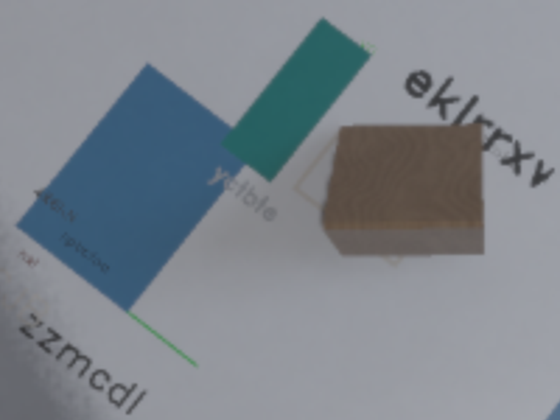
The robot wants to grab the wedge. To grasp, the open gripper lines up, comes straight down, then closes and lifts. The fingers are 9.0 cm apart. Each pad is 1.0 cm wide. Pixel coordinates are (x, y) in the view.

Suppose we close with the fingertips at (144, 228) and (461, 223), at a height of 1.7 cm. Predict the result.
A finger hits the wedge on the way in.
